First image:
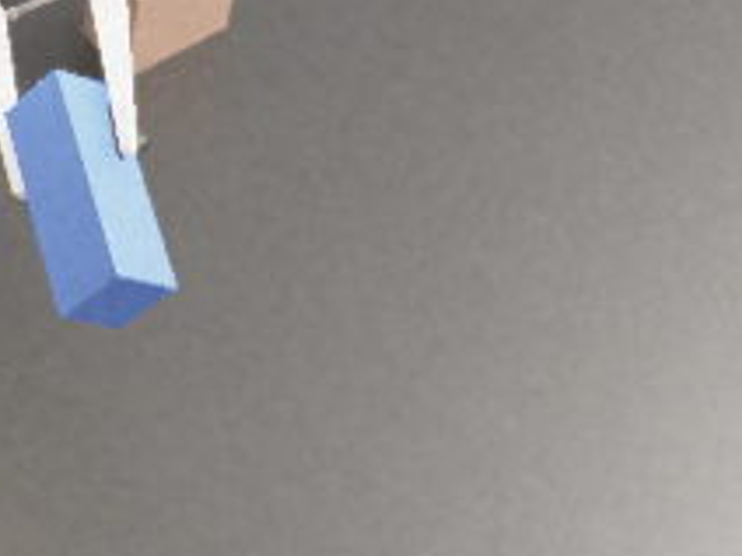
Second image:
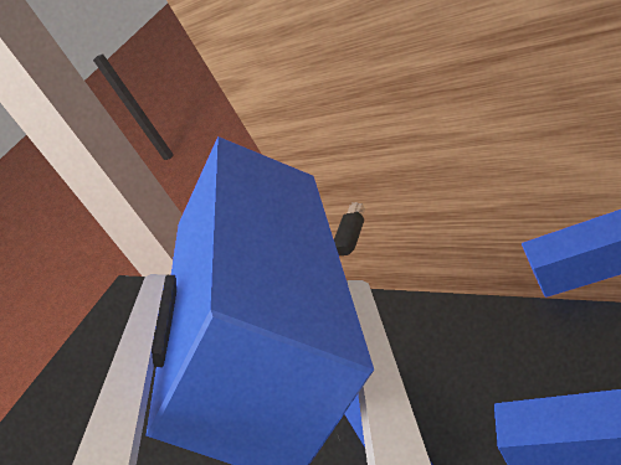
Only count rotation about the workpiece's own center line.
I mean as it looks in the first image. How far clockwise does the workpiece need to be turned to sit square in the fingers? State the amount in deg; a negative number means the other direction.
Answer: 24
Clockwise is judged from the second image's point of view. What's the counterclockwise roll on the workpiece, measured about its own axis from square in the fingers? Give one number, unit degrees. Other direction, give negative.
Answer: -24
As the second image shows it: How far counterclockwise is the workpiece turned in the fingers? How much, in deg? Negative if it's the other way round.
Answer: -24
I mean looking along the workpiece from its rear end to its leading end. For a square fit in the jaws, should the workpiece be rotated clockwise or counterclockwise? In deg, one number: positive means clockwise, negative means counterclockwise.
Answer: -24
